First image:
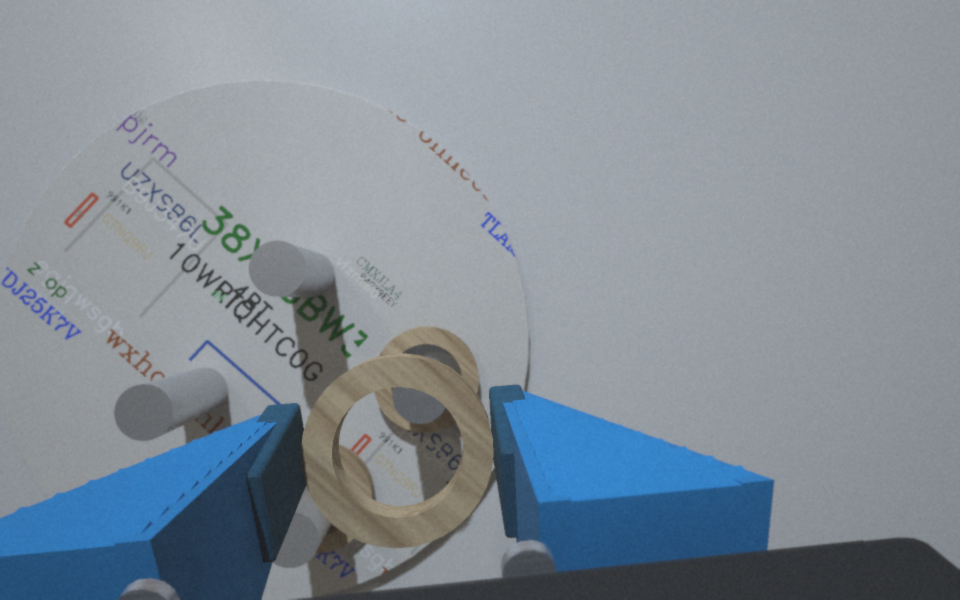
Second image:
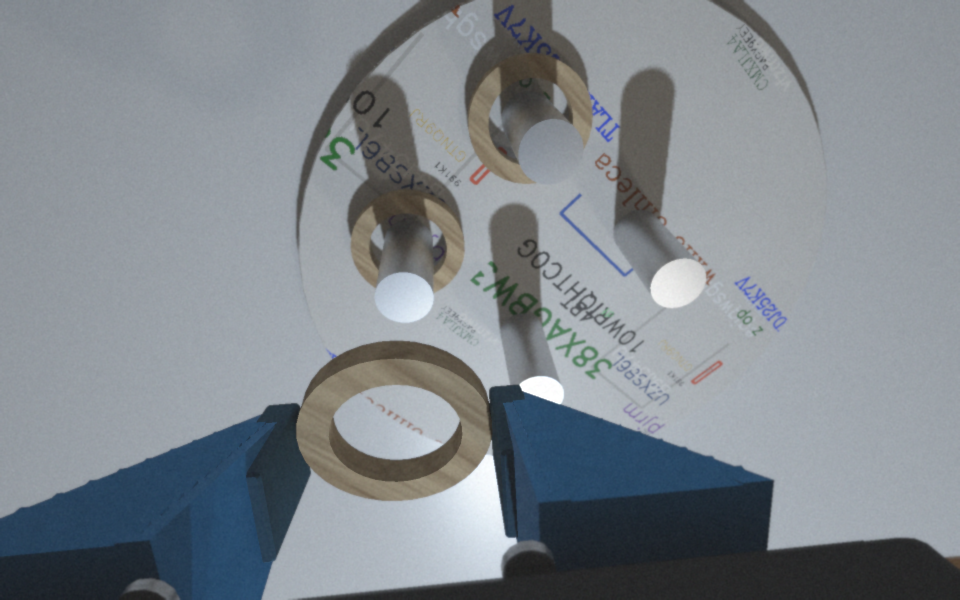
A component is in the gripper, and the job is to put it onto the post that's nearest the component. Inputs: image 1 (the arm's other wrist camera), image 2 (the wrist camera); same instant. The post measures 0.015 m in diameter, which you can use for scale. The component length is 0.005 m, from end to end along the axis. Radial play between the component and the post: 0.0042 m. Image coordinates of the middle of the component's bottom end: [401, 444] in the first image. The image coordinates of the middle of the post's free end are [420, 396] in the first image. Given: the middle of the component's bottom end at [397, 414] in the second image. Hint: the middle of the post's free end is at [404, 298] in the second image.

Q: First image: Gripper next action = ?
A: It's lined up and straight, so slide it straight on.

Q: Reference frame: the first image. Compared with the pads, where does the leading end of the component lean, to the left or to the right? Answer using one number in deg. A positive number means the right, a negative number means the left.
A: 1

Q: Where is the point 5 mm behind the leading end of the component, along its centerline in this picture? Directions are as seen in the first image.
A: [398, 451]

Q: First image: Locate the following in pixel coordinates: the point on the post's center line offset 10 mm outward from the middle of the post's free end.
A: [417, 403]

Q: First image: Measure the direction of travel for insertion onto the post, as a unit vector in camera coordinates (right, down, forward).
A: [-0.06, 0.00, 1.00]

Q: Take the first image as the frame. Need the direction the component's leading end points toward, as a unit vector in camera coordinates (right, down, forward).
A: [-0.05, 0.00, 1.00]

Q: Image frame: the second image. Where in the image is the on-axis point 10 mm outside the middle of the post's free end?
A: [402, 319]

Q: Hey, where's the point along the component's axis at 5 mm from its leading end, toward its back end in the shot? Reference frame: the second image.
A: [396, 434]

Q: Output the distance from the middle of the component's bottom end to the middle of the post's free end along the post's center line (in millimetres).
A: 44.0 mm

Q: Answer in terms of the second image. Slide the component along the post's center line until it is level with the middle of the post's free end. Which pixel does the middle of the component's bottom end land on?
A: [407, 294]

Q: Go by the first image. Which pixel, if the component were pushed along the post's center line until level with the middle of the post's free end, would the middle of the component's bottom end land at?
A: [417, 399]
